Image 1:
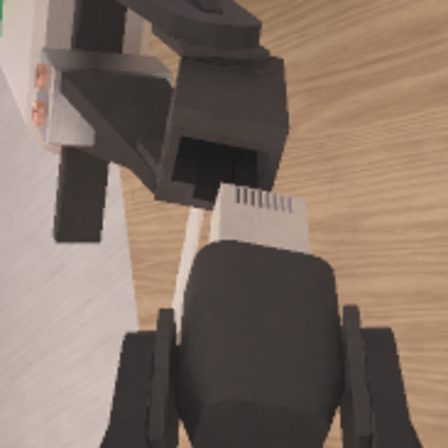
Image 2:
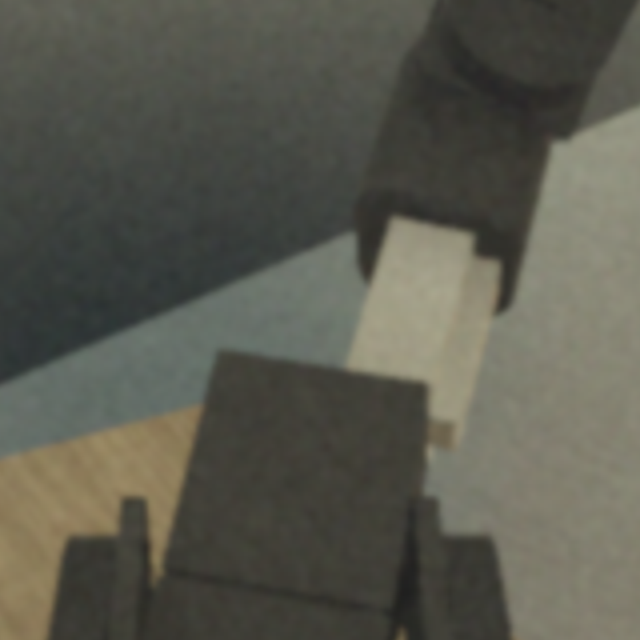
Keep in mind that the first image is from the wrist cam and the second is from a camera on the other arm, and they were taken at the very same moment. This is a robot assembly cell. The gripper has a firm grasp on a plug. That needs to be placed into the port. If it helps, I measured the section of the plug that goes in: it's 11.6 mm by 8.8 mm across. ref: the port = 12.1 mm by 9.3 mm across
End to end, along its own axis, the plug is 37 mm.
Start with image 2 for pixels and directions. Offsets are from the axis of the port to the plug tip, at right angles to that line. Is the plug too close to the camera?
No.
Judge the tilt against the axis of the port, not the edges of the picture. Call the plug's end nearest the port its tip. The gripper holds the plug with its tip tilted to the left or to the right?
The tip is tilted to the left.
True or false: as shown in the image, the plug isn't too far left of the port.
True
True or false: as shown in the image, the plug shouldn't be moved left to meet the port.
False
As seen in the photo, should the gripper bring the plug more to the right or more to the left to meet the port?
It should bring it more to the left.
